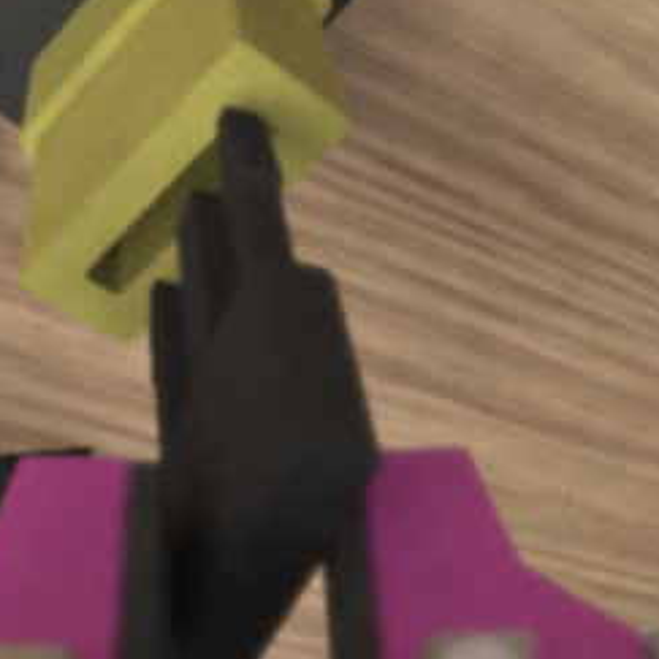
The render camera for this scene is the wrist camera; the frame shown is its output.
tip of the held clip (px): (203, 210)
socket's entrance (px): (177, 206)
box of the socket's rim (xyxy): [81, 104, 282, 297]
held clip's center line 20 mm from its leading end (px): (220, 339)
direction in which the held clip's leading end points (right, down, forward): [-0.09, -0.56, 0.82]
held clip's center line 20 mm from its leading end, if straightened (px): (214, 345)
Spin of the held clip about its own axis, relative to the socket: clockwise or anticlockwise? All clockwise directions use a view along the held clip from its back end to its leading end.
anticlockwise
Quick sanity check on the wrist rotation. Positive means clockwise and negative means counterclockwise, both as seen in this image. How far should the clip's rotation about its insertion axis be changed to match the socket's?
21°
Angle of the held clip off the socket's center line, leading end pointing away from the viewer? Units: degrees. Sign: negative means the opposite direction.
+2
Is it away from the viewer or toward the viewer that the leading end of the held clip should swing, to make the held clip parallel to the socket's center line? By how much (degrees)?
2° toward
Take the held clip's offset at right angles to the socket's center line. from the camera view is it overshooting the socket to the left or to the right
to the right
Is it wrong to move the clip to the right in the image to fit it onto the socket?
Yes
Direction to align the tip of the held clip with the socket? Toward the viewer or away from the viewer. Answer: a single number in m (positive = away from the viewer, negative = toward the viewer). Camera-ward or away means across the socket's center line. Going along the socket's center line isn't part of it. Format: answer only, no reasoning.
+0.0028
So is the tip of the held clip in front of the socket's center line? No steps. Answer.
yes
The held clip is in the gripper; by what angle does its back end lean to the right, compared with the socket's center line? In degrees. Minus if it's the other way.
+1
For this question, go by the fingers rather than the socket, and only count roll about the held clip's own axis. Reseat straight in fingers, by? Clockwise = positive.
-21°
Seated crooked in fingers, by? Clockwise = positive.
+21°
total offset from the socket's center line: 0.0038 m
